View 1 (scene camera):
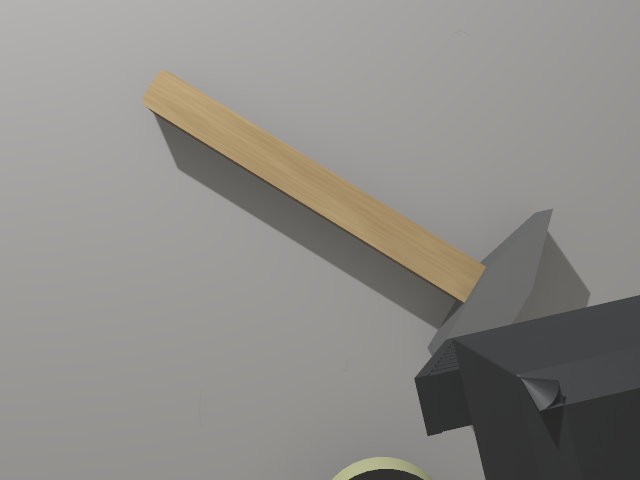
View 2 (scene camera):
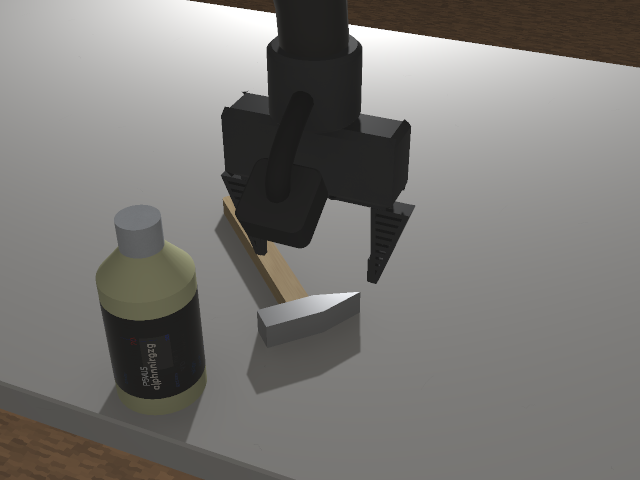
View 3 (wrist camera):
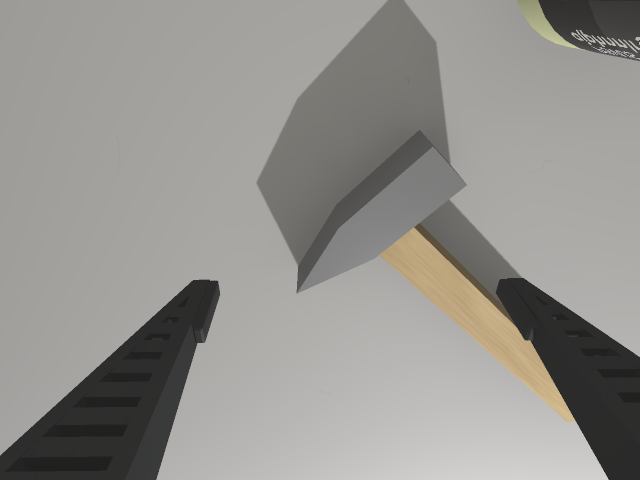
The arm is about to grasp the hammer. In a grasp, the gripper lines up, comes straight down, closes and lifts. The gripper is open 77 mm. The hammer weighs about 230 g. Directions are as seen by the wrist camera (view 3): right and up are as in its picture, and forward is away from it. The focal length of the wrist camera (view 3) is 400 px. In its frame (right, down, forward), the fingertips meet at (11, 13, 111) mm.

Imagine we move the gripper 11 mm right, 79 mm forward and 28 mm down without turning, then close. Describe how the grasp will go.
A finger hits the hammer on the way in.

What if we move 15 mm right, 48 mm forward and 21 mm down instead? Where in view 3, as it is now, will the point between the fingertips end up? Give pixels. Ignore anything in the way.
(385, 325)

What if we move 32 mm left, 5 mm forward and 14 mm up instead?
(246, 236)

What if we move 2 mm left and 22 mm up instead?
(350, 205)

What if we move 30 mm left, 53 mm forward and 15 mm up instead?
(272, 235)

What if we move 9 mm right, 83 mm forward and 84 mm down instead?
(360, 438)

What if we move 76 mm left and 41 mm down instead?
(84, 434)

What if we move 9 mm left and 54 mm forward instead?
(325, 271)

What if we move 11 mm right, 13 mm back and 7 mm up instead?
(410, 265)
